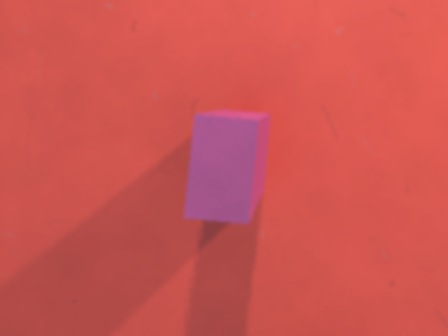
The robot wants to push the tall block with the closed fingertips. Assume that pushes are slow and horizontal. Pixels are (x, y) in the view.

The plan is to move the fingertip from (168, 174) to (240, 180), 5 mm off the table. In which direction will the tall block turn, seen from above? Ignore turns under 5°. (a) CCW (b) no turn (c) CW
a
